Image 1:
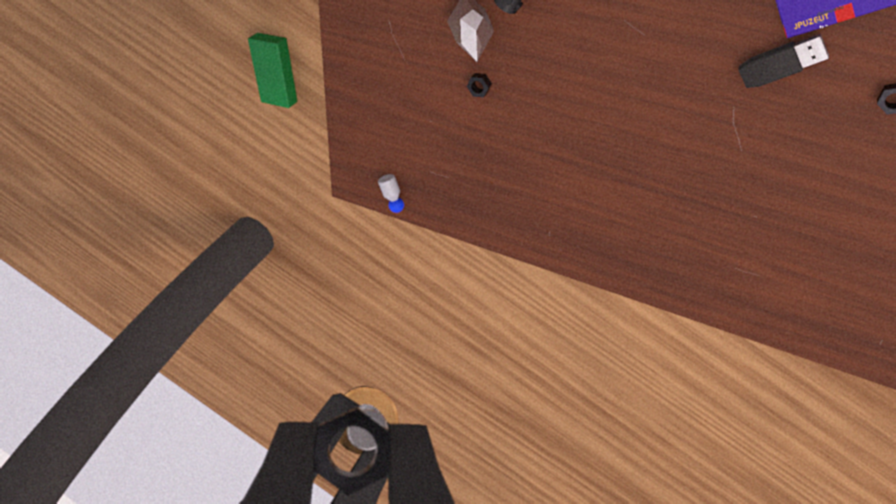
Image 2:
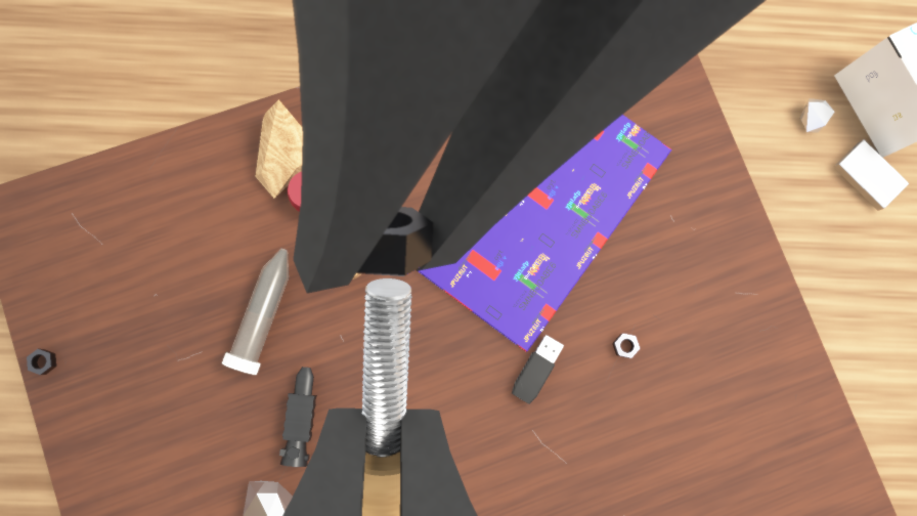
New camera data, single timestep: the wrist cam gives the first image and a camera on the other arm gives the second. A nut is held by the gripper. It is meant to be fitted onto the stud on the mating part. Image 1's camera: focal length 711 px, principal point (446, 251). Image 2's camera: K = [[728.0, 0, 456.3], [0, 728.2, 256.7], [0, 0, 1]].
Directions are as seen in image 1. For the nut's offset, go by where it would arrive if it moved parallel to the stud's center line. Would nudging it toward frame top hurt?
No
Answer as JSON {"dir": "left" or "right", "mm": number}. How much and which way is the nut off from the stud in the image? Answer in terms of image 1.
{"dir": "left", "mm": 2.8}
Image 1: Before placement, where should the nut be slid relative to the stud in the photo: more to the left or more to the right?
It should be slid more to the right.
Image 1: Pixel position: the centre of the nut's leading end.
(352, 448)
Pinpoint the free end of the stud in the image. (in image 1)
(367, 429)
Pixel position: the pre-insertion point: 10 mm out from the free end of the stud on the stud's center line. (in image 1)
(368, 433)
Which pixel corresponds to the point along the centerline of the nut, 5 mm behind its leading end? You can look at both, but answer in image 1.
(352, 450)
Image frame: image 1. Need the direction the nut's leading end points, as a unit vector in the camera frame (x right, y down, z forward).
[-0.12, 0.18, 0.98]
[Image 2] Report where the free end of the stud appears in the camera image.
(388, 287)
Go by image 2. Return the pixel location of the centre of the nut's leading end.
(384, 259)
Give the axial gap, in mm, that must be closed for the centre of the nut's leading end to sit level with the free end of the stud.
6.7 mm
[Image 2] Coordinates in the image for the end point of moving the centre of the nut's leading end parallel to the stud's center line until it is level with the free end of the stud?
(383, 297)
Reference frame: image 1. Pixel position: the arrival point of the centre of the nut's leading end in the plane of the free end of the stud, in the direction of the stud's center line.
(352, 444)
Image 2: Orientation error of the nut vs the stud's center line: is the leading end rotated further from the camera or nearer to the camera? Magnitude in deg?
0°
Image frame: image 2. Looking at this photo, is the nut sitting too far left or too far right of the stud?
It's sitting too far left.
